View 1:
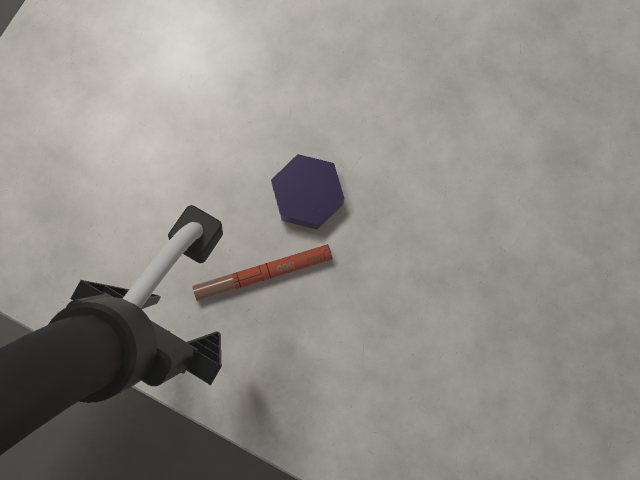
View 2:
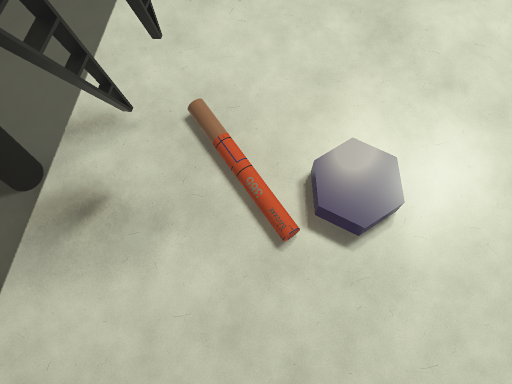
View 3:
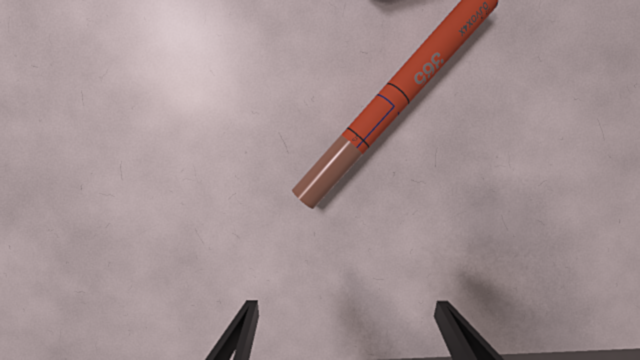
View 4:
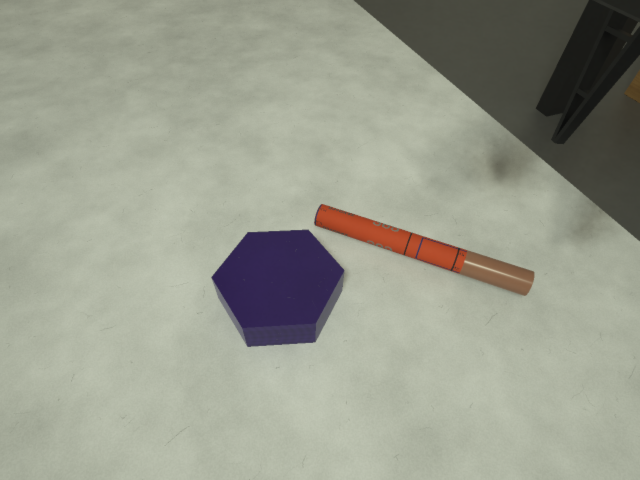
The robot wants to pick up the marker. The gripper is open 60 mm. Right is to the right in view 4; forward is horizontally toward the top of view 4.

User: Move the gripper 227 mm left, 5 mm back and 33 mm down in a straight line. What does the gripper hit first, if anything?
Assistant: Nothing
